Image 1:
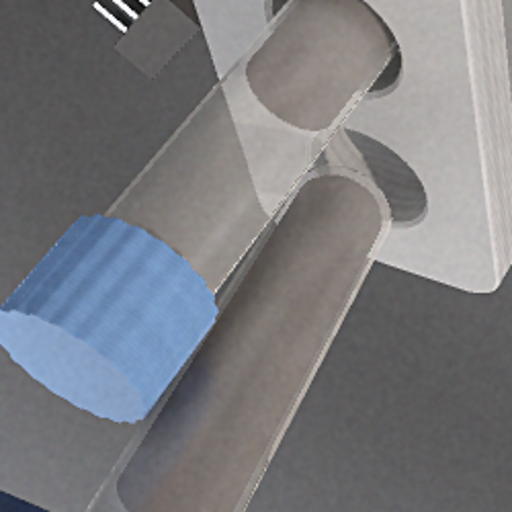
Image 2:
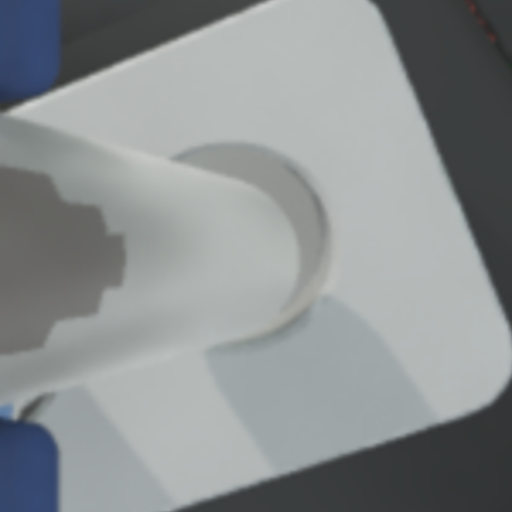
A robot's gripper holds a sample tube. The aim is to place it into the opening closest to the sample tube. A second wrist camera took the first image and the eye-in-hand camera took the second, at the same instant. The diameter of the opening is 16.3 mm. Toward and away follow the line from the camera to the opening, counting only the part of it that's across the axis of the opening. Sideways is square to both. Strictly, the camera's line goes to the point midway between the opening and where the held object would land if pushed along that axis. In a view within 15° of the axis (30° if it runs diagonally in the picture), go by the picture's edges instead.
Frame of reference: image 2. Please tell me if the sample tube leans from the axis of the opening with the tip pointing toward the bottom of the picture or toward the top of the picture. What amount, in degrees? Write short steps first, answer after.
Tip at (214, 259)
30 mm back along its center line: (110, 259)
If it were straight, that would be at (247, 318)
The difference has a component of 52.5 px toward the top of the picture
At about 17.44 px/mm, that's 52.5 / 17.44 = 3.0 mm
Its back end leans asin(3.0 / 30) = 6° that way, so its tip points toward the bottom of the picture
=> Down, 6°
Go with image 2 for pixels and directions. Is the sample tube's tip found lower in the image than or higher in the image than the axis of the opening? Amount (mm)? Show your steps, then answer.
Tip at (214, 259), opening at (227, 248)
Gap along the axis ≈ 5.3 mm
Pushed straight in, it lands at (210, 252)
Its miss has a component of 3.7 px toward the bottom of the picture
Scale that way ≈ 12.2 px/mm
Offset = 3.7 / 12.2 = 0.3 mm
=> Lower, 0.3 mm
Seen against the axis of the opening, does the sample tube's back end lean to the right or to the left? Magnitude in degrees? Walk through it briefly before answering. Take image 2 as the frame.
Tip at (214, 259)
30 mm back along its center line: (110, 259)
If it were straight, that would be at (247, 318)
The difference has a component of 137.2 px to the left
At about 18.29 px/mm, that's 137.2 / 18.29 = 7.5 mm
Its back end leans asin(7.5 / 30) = 14° that way, so its tip points to the right
=> Left, 14°
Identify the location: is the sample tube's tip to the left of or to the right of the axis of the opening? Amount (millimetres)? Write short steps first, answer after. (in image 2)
Tip at (214, 259), opening at (227, 248)
Gap along the axis ≈ 5.3 mm
Pushed straight in, it lands at (210, 252)
Its miss has a component of 16.7 px to the left
Scale that way ≈ 12.84 px/mm
Offset = 16.7 / 12.84 = 1.3 mm
=> Left, 1.3 mm
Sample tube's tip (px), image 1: (344, 203)
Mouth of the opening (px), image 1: (365, 179)
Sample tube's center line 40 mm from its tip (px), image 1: (201, 451)
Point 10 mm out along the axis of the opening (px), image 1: (324, 237)
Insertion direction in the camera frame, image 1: [0.40, -0.71, 0.58]
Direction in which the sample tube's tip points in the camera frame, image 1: [0.21, -0.61, 0.76]
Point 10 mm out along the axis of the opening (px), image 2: (236, 262)
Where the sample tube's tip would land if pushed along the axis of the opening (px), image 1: (365, 173)
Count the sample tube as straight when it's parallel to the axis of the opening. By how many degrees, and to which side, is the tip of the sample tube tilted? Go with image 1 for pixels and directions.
4° to the left
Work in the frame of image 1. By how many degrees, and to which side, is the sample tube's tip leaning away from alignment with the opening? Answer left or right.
4 degrees, left
